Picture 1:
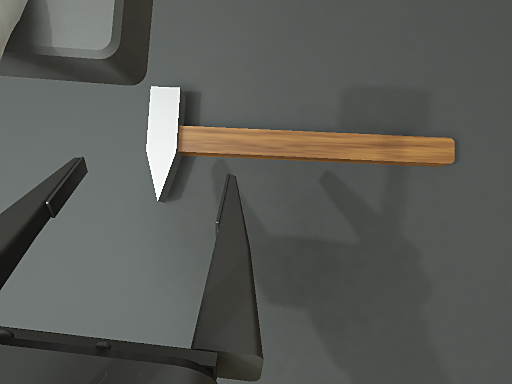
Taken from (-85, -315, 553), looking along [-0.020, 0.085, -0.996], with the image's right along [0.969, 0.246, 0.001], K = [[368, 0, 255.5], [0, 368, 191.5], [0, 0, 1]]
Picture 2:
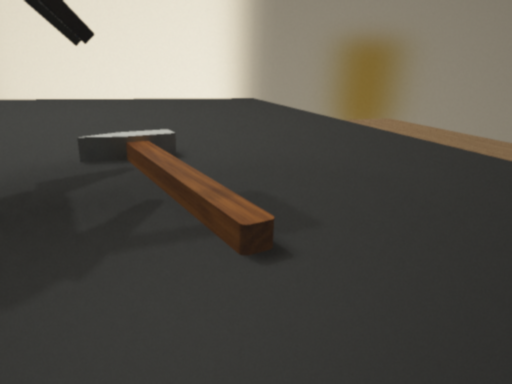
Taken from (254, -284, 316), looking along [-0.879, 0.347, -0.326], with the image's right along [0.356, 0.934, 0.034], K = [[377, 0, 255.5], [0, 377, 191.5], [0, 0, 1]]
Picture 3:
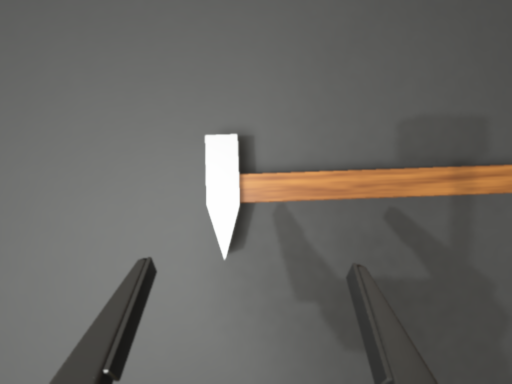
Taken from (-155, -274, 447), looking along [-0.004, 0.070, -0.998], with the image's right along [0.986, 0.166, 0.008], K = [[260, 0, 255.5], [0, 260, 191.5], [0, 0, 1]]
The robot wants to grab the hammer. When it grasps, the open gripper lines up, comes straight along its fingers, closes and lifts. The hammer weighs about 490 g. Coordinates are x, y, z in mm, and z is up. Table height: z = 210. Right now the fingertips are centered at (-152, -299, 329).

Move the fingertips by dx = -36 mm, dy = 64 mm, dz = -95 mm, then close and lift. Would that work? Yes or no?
Yes
